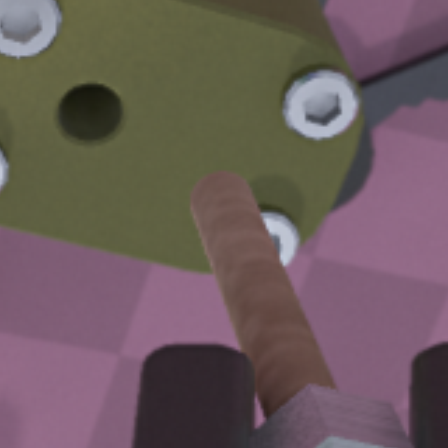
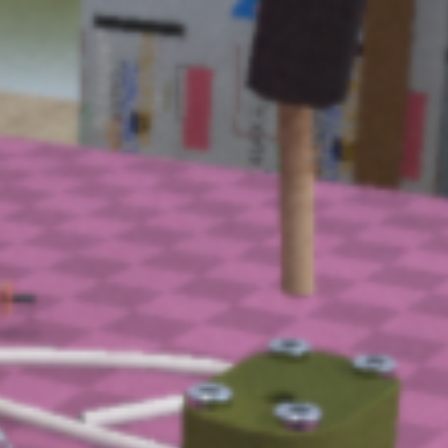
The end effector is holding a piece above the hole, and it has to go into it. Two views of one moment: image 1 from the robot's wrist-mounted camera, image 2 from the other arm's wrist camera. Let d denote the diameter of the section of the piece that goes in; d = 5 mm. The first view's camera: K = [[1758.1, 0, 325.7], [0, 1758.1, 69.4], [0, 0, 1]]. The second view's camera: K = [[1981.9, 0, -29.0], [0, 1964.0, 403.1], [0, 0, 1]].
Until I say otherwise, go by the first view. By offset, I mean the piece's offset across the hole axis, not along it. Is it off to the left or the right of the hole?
right
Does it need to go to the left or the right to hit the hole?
left
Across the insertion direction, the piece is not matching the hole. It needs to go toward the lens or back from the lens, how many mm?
Toward the lens, 3 mm.
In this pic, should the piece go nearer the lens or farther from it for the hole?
Nearer
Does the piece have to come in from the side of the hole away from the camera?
Yes
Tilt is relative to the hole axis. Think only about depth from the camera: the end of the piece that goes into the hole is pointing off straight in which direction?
Away from the camera
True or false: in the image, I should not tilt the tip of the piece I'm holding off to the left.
True
